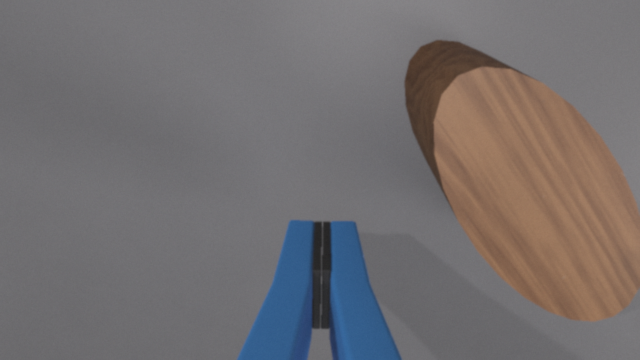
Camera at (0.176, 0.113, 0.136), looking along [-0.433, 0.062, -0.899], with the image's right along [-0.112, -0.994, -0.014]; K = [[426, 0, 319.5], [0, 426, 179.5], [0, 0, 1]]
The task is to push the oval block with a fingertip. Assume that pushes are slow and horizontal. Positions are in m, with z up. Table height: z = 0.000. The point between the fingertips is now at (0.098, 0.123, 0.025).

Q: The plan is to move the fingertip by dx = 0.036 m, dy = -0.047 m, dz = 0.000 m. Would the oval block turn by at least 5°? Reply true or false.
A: true

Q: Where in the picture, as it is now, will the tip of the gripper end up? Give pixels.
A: (480, 124)

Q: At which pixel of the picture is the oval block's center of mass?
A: (514, 177)
